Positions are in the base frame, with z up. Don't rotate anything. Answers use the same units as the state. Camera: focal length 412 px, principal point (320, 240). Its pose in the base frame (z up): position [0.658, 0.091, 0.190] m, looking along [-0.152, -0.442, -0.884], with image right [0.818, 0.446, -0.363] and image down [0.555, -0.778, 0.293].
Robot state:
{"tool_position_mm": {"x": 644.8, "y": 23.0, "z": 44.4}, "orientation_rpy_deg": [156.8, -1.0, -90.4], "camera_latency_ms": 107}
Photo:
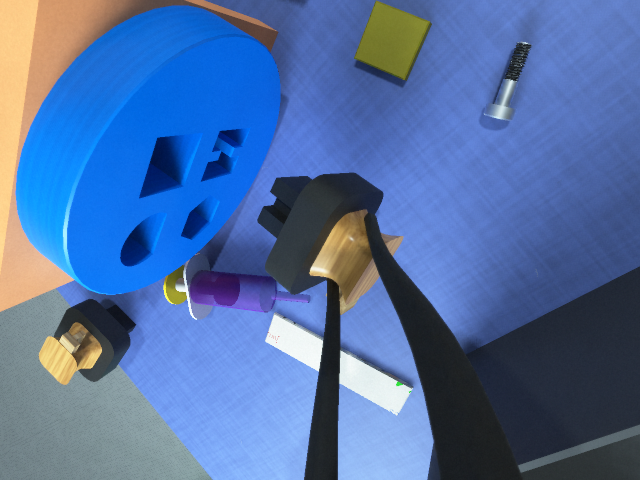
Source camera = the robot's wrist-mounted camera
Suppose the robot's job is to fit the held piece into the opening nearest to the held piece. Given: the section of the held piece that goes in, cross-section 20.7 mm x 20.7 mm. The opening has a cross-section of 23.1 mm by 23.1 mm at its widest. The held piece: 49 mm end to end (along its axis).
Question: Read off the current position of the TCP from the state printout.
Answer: {"x": 644.8, "y": 23.0, "z": 44.4}
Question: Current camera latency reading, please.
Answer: 107 ms
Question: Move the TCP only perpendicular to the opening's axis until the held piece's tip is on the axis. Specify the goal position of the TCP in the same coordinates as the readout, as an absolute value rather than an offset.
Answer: {"x": 644.8, "y": 25.2, "z": 44.1}
